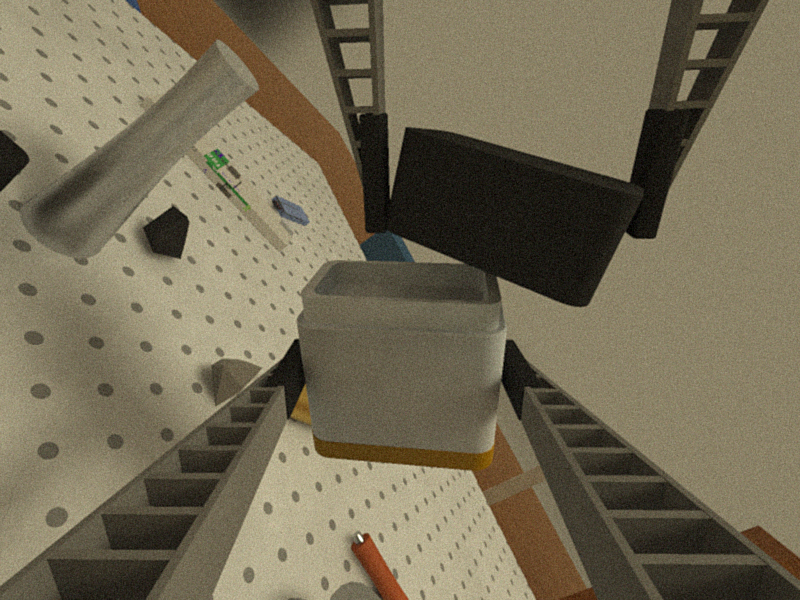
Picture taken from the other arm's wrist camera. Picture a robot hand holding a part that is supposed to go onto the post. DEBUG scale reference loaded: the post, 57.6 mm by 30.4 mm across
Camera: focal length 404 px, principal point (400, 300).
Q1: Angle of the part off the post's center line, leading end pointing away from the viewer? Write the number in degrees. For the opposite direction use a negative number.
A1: 0
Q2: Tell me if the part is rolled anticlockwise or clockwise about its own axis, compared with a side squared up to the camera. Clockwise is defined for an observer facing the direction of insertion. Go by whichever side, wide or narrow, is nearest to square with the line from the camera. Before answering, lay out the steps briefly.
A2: Across its leading end, its midline runs from (404, 219) to (593, 293)
Square to the camera, that would run from (395, 223) to (592, 284)
So it's rolled about 13° clockwise
Answer: Clockwise
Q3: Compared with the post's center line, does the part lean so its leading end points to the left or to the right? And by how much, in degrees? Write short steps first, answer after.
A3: Leading end at (490, 252)
20 mm back along its center line: (512, 187)
If it were straight, that would be at (495, 185)
The difference has a component of 17.1 px to the right
At about 3.63 px/mm, that's 17.1 / 3.63 = 4.7 mm
Its rear end leans asin(4.7 / 20) = 14° that way, so its leading end points to the left
Answer: 14° left
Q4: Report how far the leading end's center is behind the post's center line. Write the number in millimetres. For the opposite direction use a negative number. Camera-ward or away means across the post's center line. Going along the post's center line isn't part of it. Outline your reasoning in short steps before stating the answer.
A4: Leading end at (490, 252), post at (403, 279)
Gap along the axis ≈ 7.8 mm
Pushed straight on, it lands at (488, 276)
Its miss has a component of 5.3 px away from the viewer
Scale that way ≈ 1.25 px/mm
Offset = 5.3 / 1.25 = 4.2 mm
Answer: 4.2
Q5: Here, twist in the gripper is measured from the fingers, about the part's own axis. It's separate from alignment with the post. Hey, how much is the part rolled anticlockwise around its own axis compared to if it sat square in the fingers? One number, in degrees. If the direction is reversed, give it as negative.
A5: -23
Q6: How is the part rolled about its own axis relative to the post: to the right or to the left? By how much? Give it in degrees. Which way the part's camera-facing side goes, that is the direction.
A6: 23° left
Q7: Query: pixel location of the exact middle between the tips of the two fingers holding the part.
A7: (502, 230)
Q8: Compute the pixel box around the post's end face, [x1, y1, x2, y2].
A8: [296, 259, 503, 305]
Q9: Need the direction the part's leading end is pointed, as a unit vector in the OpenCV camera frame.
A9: [-0.22, 0.86, 0.46]
